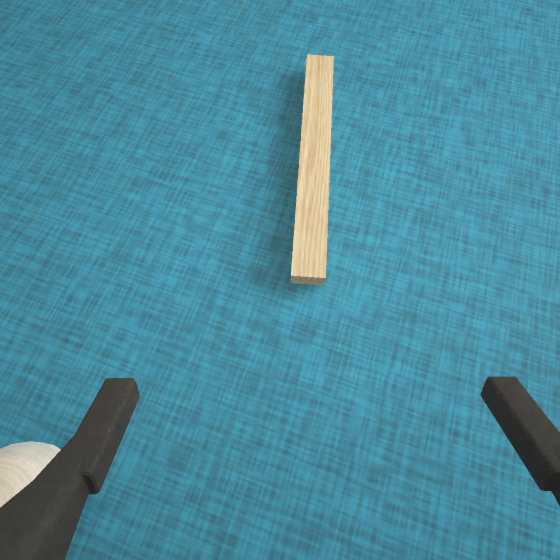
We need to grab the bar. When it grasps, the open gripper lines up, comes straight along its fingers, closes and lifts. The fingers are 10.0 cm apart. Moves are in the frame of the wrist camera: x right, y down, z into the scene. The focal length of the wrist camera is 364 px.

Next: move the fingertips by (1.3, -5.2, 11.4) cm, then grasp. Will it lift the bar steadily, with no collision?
No
